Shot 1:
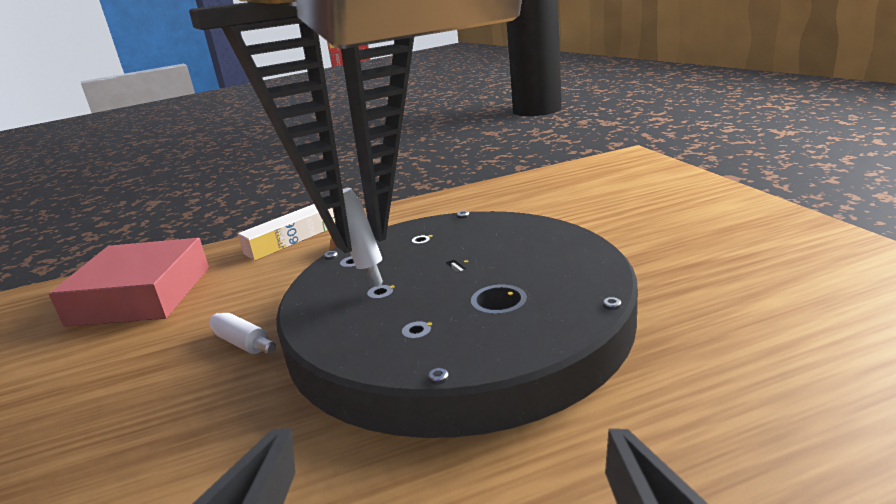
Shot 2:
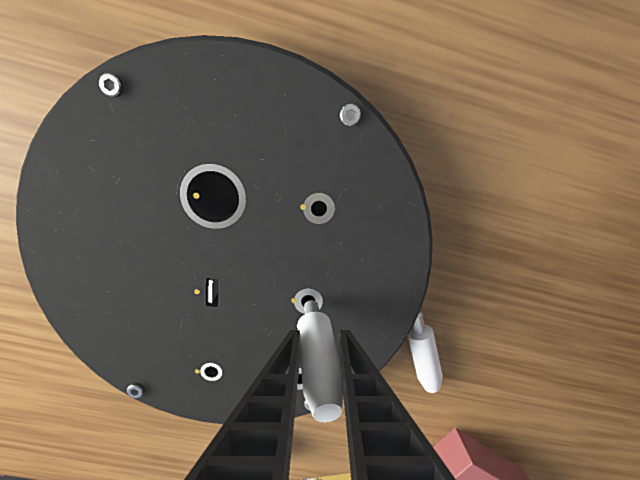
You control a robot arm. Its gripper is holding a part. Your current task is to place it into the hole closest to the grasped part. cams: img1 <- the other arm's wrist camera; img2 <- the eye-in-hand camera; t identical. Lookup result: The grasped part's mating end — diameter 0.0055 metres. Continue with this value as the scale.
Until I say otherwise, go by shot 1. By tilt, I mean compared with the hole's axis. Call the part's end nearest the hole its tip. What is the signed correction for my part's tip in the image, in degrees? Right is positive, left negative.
-9.3°
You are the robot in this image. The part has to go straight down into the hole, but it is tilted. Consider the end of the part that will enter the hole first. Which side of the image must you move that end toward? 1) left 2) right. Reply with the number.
1
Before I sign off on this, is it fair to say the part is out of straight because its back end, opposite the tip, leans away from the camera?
Yes
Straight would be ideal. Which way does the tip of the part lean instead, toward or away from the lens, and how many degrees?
Toward the lens, 6.9°
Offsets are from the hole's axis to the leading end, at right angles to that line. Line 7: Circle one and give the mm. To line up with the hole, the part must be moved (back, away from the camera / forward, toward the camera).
Back, away from the camera, 1.3 mm
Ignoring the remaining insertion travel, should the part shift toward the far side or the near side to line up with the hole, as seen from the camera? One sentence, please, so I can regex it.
It should shift toward the far side.
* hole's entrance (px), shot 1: (380, 291)
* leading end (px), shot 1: (377, 285)
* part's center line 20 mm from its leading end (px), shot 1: (361, 244)
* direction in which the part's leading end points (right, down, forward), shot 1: [0.29, 0.89, 0.34]
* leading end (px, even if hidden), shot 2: (311, 304)
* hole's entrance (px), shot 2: (308, 301)
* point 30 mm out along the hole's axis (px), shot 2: (306, 349)
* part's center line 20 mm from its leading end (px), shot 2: (317, 343)
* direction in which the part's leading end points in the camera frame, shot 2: [-0.12, -0.46, 0.88]
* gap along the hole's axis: 4.1 mm
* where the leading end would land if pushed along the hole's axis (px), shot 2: (311, 299)
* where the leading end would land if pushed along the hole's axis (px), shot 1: (378, 293)
